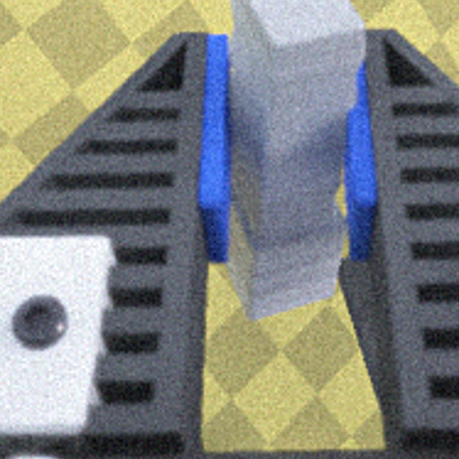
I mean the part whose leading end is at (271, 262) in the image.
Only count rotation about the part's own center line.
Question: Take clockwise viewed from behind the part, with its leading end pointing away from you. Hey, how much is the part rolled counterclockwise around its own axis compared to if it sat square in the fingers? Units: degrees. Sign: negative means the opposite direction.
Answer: 21

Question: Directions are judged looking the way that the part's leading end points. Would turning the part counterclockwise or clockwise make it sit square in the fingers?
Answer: clockwise
